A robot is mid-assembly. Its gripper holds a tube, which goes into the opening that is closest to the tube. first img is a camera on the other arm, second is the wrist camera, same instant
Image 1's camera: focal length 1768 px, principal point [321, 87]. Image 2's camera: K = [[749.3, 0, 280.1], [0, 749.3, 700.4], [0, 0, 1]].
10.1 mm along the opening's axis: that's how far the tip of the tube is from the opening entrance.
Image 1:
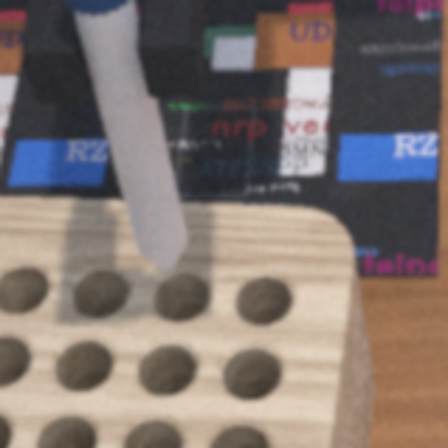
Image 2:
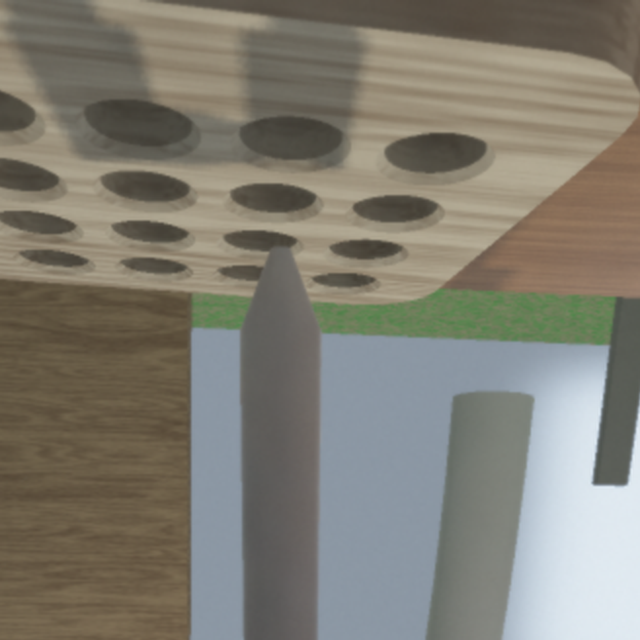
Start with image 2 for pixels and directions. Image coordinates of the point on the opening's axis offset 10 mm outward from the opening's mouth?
[287, 249]
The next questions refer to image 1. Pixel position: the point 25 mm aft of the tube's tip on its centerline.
[148, 187]
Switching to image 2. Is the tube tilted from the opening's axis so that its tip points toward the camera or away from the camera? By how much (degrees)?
0.1° toward
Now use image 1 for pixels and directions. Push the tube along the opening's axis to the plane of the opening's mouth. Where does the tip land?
[177, 294]
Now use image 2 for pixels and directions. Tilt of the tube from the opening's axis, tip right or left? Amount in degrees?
1.9° left
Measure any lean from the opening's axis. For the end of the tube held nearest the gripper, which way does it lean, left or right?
right
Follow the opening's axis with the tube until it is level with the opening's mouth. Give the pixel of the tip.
[283, 146]
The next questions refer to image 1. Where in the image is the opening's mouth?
[180, 294]
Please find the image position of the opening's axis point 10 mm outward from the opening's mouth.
[172, 265]
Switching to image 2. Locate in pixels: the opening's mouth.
[290, 146]
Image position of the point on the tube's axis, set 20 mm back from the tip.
[280, 438]
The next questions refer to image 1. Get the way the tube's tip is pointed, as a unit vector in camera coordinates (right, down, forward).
[0.07, 0.64, 0.77]
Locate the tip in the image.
[168, 265]
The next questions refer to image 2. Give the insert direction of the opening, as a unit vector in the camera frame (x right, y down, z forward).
[0.03, -0.97, -0.25]
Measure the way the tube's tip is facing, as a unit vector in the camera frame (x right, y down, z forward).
[0.00, -0.97, -0.25]
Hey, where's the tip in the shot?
[280, 249]
